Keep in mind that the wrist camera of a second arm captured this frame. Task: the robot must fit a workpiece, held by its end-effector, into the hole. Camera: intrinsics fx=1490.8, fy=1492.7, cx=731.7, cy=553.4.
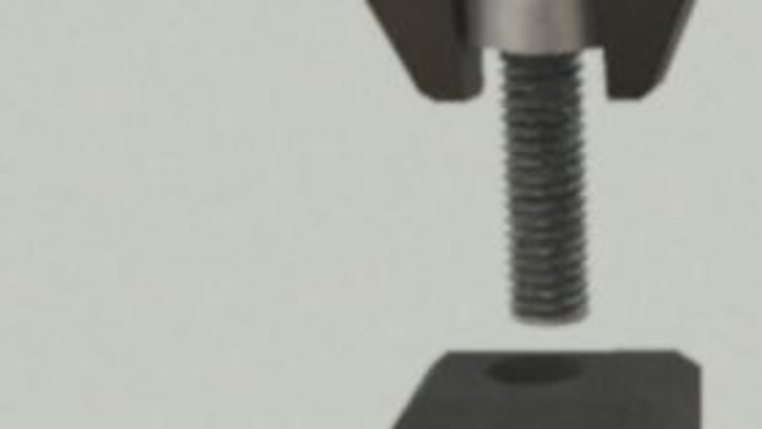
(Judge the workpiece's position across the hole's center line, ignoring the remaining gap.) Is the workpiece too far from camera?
Yes
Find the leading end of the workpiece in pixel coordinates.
[549, 316]
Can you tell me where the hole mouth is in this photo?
[534, 369]
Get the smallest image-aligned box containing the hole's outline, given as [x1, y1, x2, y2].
[484, 355, 584, 384]
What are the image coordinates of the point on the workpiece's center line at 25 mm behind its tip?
[540, 33]
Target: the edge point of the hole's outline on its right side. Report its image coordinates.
[584, 367]
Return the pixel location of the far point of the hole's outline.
[534, 355]
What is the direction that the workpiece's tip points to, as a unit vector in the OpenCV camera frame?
[-0.02, 0.91, 0.41]
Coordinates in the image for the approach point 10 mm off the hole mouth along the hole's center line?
[528, 256]
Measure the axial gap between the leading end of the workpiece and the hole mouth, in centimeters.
0.2 cm
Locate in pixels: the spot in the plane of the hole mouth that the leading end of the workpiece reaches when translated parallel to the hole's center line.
[550, 337]
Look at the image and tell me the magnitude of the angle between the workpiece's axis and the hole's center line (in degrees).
1°
